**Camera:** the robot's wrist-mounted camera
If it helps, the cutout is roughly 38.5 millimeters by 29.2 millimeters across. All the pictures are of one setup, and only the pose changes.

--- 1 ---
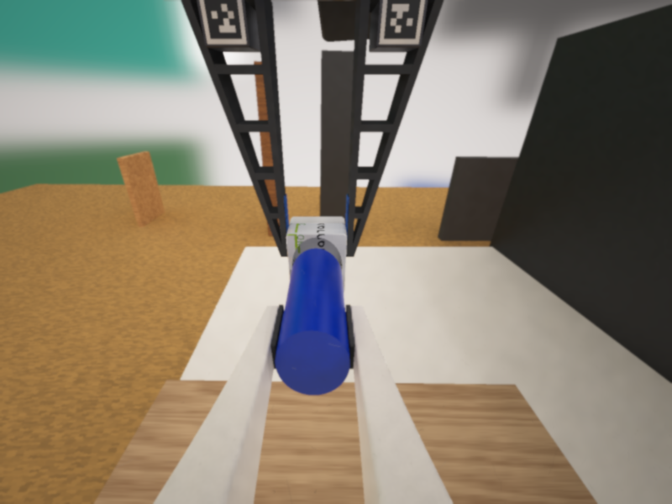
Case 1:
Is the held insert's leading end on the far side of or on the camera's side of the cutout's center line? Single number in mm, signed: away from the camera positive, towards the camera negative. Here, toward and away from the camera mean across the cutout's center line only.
0

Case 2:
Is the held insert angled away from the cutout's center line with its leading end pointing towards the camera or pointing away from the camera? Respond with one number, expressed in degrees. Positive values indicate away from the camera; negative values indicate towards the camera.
0

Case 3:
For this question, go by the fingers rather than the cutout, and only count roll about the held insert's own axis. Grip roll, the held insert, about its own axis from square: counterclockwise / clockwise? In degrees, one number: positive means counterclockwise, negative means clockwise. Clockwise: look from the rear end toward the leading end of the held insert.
0

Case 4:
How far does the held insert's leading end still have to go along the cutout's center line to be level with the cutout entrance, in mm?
11 mm

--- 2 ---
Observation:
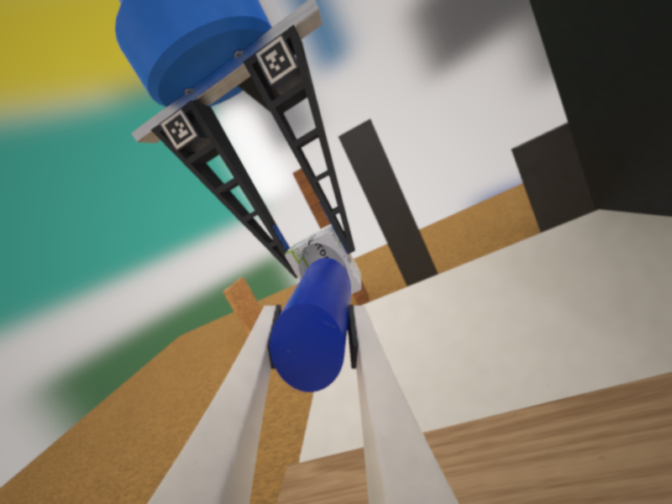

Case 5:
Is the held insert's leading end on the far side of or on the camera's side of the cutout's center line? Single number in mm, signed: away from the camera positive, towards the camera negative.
1

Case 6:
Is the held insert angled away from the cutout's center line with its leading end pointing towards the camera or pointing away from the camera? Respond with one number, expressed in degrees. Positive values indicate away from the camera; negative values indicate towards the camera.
2

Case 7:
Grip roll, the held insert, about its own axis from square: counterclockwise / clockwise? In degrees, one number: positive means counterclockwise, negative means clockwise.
-2

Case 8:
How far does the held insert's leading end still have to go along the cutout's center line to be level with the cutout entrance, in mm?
19 mm

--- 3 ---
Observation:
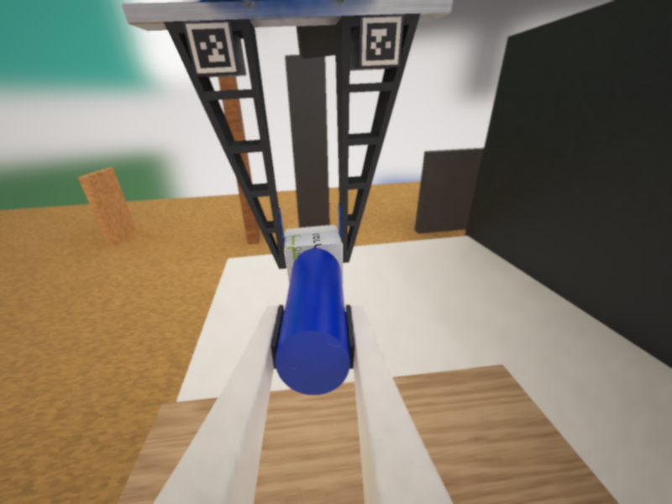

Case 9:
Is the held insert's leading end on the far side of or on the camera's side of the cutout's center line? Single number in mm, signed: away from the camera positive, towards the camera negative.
-7

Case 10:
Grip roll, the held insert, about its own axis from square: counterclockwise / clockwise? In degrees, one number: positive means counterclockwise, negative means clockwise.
0

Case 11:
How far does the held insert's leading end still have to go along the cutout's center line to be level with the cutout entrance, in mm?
12 mm

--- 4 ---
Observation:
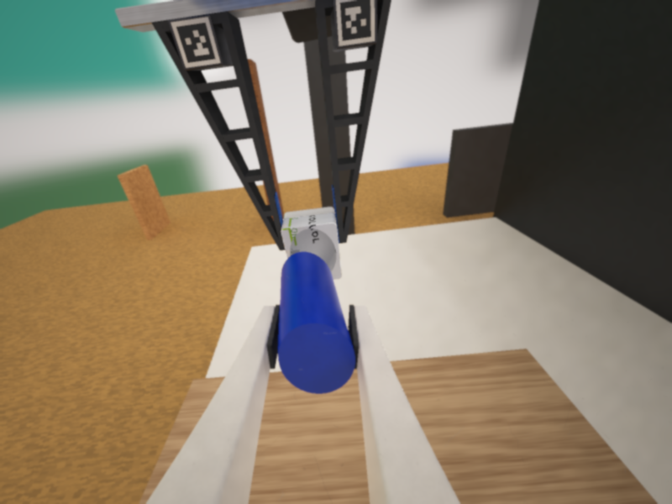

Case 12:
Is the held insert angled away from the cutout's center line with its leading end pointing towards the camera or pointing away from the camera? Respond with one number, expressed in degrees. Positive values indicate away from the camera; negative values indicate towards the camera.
6

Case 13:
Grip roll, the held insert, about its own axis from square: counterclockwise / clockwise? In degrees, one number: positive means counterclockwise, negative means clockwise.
16

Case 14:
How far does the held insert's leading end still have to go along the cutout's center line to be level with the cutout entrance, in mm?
25 mm

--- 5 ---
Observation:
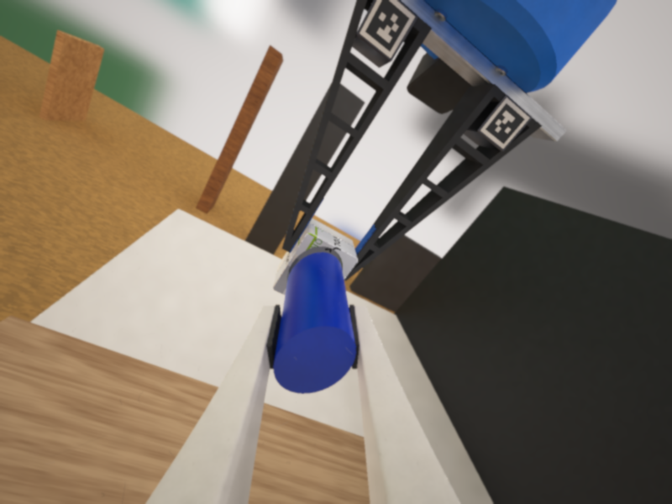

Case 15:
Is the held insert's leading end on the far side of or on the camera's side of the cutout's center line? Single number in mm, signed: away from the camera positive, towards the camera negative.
0

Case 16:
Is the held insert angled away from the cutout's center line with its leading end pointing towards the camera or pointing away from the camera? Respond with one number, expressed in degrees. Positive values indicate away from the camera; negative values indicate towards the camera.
1

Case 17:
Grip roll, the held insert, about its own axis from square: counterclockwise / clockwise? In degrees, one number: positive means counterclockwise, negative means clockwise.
-31

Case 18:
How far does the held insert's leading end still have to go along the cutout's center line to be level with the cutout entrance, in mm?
6 mm

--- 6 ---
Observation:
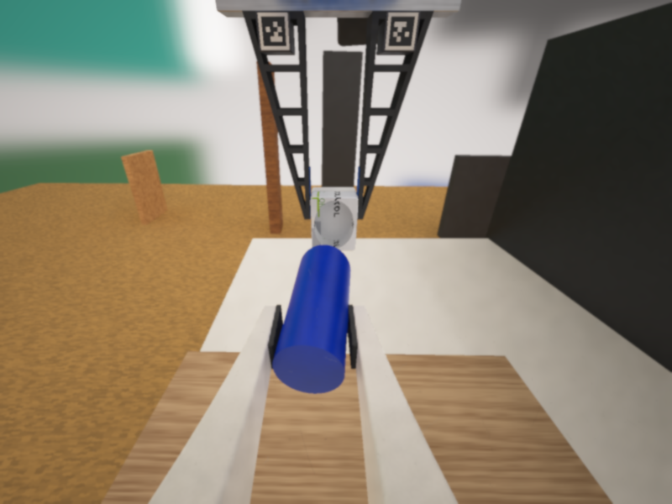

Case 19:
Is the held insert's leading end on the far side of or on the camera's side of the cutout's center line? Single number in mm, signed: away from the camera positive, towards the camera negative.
-2

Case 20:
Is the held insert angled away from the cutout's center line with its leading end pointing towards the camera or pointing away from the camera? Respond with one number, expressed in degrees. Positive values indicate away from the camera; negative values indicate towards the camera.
-9

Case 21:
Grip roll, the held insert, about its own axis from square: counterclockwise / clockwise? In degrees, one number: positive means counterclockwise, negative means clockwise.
-3

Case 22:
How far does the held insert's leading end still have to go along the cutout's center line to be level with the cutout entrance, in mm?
60 mm

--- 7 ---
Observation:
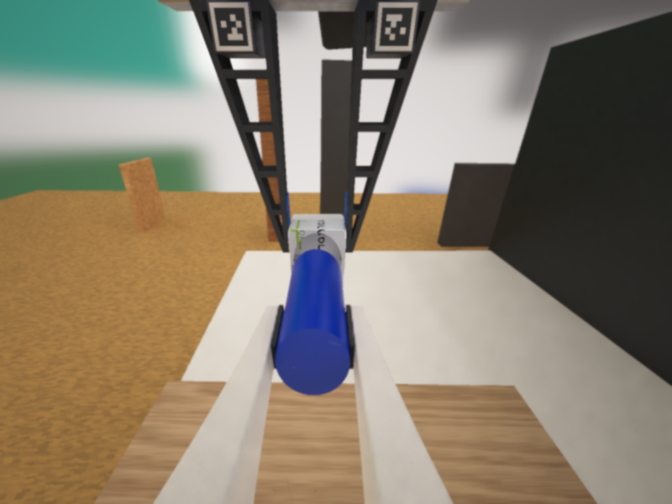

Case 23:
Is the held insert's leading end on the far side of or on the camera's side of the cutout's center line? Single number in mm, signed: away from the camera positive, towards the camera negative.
0

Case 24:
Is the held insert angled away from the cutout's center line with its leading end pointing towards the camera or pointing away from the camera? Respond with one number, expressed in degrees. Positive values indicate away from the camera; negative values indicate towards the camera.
0

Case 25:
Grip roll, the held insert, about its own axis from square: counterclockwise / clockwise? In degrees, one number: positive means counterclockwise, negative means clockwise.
0

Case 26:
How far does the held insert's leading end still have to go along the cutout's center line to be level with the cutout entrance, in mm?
18 mm
